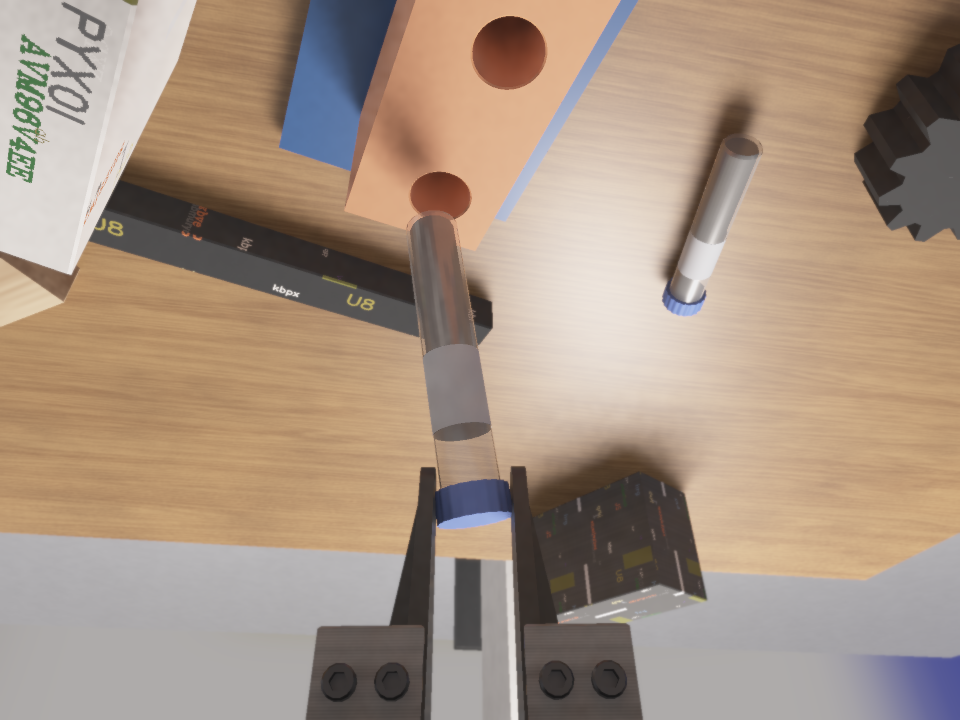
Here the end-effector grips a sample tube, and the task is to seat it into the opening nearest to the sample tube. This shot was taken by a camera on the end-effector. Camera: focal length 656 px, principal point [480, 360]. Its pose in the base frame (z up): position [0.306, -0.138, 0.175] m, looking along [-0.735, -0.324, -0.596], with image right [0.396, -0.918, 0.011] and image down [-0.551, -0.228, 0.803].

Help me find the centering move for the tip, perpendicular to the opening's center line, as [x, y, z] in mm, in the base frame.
[1.0, -1.7, 0.0]
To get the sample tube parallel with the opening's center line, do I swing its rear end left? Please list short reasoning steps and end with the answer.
Tip at [430, 224]
50 mm back along its center line: [461, 424]
If it were straight, that would be at [422, 401]
The difference has a component of 41.1 px right
At about 5.01 px/mm, that's 41.1 / 5.01 = 8.2 mm
Its rear end leans asin(8.2 / 50) = 9° that way, so its tip points left
Answer: yes
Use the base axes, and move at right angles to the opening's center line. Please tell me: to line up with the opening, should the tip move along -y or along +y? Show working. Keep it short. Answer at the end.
Move right ≈ 1.9 mm, along [0.31, -0.95, 0.00]
Move to the far side ≈ -0.4 mm, along [-0.95, -0.31, 0.00]
y: 1.9 × -0.95 + -0.4 × -0.31 = -1.7 mm
Answer: -y
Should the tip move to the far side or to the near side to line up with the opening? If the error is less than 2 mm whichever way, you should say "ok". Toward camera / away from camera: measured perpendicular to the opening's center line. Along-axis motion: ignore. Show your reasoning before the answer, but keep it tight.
Tip at [430, 224], opening at [440, 197]
Gap along the axis ≈ 9.5 mm
Pushed straight in, it lands at [432, 198]
Its miss has a component of 1.4 px to the far side
Scale that way ≈ 3.22 px/mm
Offset = 1.4 / 3.22 = 0.4 mm
Answer: ok
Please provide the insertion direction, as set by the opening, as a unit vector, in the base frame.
[0.00, 0.00, -1.00]
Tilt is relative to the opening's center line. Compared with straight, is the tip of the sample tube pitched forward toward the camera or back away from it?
The tip is pitched forward toward the camera.
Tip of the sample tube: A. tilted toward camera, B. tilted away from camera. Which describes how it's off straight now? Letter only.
A
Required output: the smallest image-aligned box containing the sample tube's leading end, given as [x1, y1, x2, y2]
[407, 210, 453, 237]
